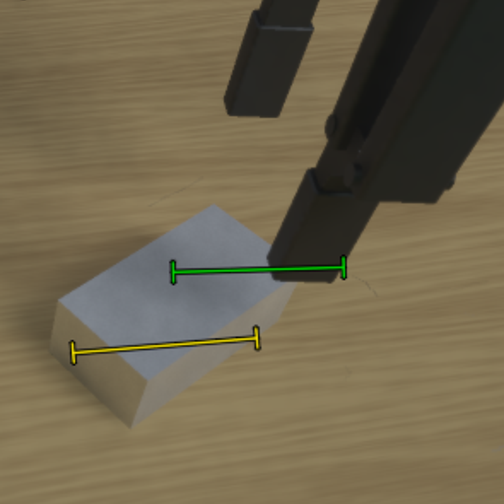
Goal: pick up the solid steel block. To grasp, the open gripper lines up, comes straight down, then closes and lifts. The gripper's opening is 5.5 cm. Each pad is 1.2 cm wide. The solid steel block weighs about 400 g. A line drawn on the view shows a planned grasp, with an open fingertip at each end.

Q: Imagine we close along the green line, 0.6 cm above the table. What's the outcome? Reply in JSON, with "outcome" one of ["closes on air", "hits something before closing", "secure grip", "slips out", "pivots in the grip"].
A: {"outcome": "hits something before closing"}
